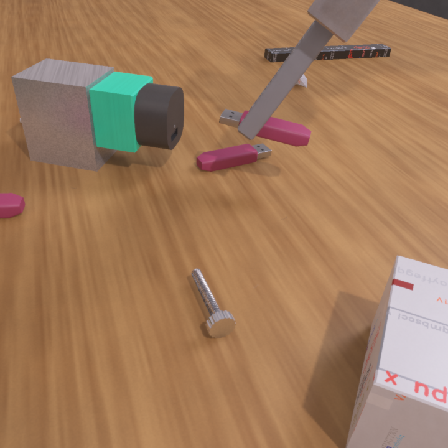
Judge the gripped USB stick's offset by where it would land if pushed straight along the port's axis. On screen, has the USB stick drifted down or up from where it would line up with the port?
Up
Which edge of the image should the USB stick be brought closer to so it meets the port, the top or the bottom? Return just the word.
bottom
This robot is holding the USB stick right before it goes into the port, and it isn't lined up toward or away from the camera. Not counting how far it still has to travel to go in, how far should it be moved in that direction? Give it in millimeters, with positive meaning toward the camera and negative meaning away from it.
-7 mm
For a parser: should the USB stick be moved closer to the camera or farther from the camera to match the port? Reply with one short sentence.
It should be moved farther from the camera.
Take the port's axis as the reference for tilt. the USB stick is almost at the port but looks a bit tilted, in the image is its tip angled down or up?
its tip is angled up.
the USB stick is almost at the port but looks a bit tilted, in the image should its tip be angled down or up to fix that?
its tip should be angled down.
